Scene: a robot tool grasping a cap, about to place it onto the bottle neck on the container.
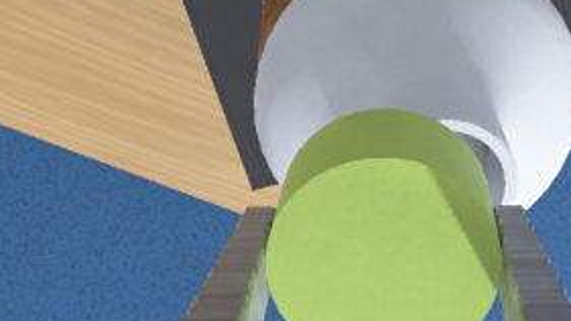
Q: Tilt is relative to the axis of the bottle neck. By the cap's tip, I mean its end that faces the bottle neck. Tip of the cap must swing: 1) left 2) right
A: 1
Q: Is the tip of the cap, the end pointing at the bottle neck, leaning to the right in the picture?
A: Yes
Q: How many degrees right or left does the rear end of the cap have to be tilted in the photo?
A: 4° right.
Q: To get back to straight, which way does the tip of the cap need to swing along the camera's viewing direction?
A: Toward the camera
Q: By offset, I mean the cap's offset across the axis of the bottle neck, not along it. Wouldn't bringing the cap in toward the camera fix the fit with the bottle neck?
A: No
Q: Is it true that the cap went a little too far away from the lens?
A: No
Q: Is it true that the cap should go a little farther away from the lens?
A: Yes
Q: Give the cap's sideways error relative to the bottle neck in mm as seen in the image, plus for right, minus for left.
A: -8 mm
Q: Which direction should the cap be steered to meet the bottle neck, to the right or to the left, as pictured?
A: It should be steered to the right.
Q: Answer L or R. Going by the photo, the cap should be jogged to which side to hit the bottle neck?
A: R
